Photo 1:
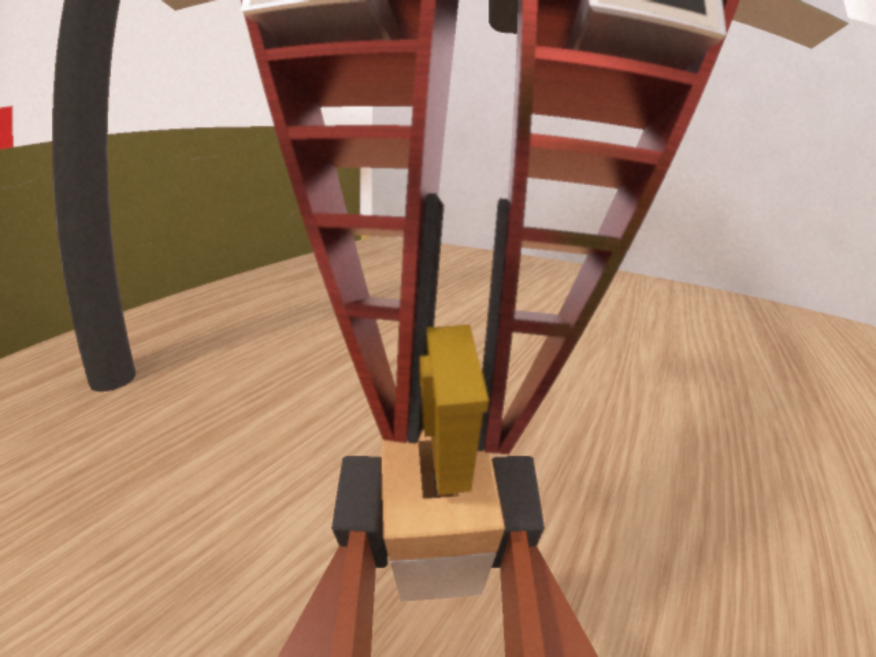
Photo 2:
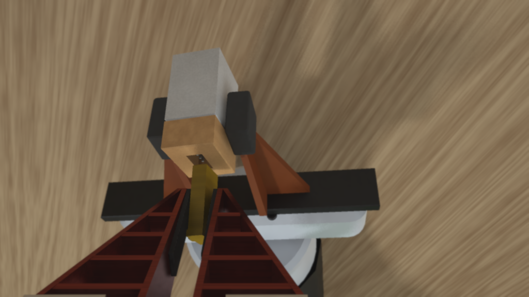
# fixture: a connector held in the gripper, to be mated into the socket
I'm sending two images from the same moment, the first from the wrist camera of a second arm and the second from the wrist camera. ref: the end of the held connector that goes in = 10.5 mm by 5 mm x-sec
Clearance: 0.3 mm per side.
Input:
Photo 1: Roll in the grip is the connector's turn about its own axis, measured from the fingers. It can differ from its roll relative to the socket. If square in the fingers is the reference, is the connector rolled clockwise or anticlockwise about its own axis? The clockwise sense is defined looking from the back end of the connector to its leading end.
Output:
Anticlockwise
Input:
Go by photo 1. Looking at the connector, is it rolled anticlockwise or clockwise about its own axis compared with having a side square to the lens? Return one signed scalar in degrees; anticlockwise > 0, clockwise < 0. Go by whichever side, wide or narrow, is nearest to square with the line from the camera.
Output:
10
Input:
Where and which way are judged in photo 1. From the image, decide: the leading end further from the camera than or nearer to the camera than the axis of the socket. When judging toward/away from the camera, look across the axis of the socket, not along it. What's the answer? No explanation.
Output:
Nearer
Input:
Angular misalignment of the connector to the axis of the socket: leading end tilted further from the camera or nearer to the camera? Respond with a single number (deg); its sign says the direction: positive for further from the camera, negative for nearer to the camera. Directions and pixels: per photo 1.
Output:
2
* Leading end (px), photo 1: (450, 464)
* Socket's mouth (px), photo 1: (437, 467)
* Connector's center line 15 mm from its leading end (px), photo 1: (453, 408)
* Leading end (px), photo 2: (205, 169)
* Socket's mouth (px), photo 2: (199, 162)
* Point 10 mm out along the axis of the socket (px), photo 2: (197, 189)
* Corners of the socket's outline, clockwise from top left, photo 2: (185, 155), (201, 154), (213, 168), (198, 169)
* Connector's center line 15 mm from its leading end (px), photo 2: (203, 212)
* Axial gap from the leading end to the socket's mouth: 3 mm
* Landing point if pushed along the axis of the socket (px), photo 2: (206, 163)
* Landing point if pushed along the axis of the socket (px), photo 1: (449, 472)
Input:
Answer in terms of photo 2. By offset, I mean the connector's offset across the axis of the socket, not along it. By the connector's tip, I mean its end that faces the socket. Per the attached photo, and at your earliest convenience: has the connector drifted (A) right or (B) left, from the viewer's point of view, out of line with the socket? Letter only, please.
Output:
A
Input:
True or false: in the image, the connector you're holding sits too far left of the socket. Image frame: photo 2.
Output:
False
